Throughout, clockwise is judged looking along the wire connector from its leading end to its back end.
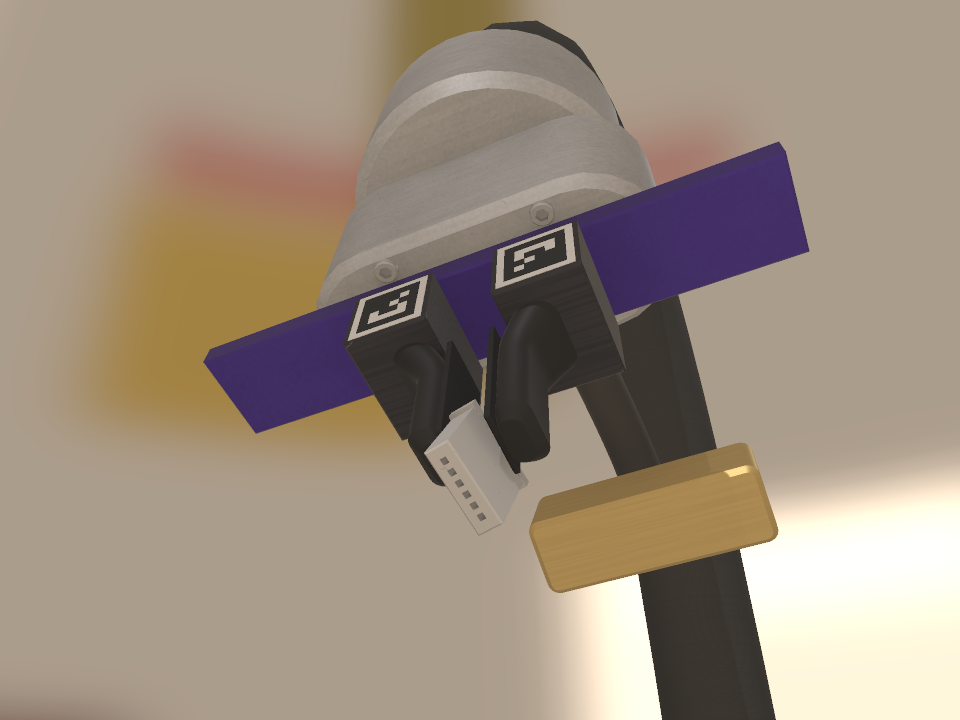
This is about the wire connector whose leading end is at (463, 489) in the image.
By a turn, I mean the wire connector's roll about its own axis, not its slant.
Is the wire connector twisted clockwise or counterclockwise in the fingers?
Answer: Counterclockwise
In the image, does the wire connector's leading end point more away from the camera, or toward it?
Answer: Toward
